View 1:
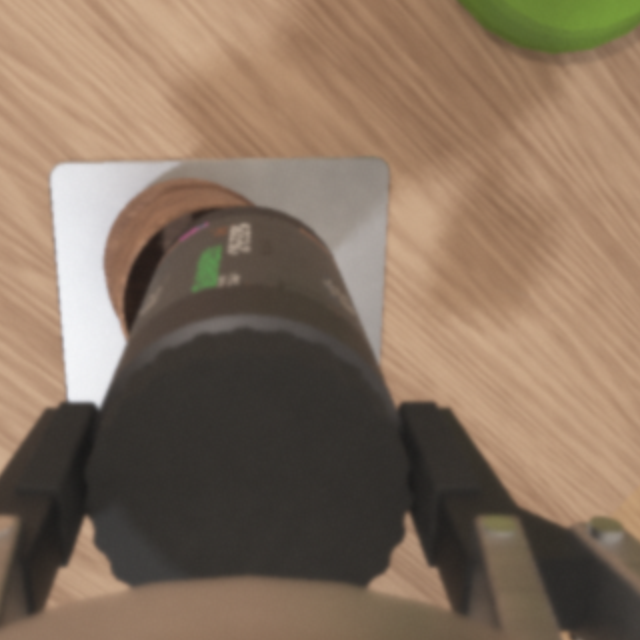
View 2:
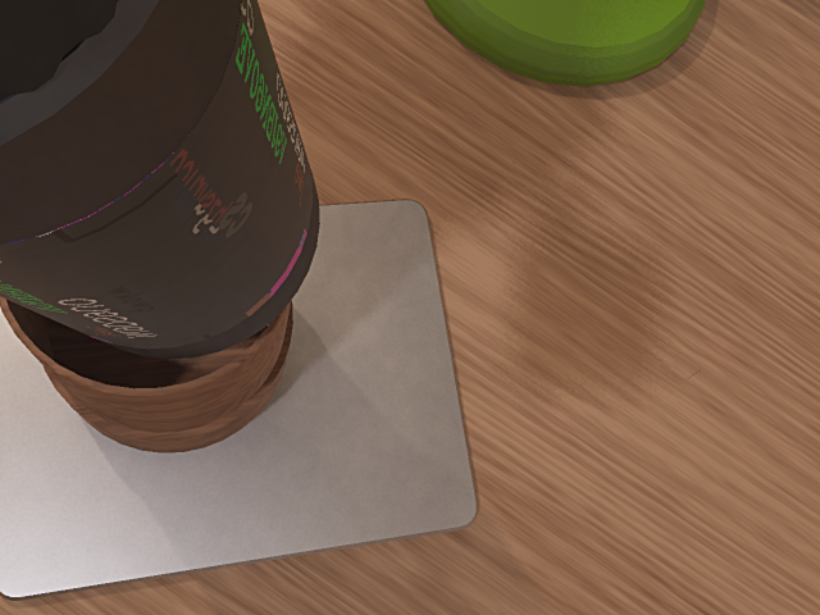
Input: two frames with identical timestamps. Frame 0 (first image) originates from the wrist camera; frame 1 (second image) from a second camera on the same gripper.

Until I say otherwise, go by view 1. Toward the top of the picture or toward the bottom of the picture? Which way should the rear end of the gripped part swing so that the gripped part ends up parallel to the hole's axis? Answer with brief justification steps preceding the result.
Leading end at [247, 299]
50 mm back along its center line: [247, 356]
If it were straight, that would be at [287, 342]
The difference has a component of 13.6 px toward the bottom of the picture
At about 3.78 px/mm, that's 13.6 / 3.78 = 3.6 mm
Its rear end leans asin(3.6 / 50) = 4° that way, so its leading end points toward the top of the picture
Answer: Up
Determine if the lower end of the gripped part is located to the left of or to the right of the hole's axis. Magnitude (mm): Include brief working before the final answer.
Leading end at [247, 299], hole at [220, 305]
Gap along the axis ≈ 7.0 mm
Pushed straight in, it lands at [243, 295]
Its miss has a component of 23.5 px right
Scale that way ≈ 3.07 px/mm
Offset = 23.5 / 3.07 = 7.7 mm
Answer: Right, 7.7 mm
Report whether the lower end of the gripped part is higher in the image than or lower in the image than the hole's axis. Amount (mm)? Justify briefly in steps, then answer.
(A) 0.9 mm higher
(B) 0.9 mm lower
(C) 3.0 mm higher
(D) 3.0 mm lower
Leading end at [247, 299], hole at [220, 305]
Gap along the axis ≈ 7.0 mm
Pushed straight in, it lands at [243, 295]
Its miss has a component of 9.2 px toward the top of the picture
Scale that way ≈ 3.06 px/mm
Offset = 9.2 / 3.06 = 3.0 mm
Answer: C
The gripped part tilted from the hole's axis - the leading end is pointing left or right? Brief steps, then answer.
Leading end at [247, 299]
50 mm back along its center line: [247, 356]
If it were straight, that would be at [287, 342]
The difference has a component of 38.8 px left
At about 3.84 px/mm, that's 38.8 / 3.84 = 10.1 mm
Its rear end leans asin(10.1 / 50) = 12° that way, so its leading end points right
Answer: Right
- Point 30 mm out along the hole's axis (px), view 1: [238, 328]
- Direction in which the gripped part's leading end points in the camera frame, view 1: [0.00, -0.38, 0.92]
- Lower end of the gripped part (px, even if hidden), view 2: [182, 223]
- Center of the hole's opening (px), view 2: [149, 250]
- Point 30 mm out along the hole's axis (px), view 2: [134, 193]
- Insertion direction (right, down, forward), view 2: [-0.19, 0.29, 0.94]
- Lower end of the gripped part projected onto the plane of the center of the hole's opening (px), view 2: [184, 235]
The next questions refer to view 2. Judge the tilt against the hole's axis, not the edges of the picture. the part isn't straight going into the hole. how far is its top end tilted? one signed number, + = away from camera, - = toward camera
-3°
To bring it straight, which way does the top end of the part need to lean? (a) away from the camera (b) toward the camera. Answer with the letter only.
a
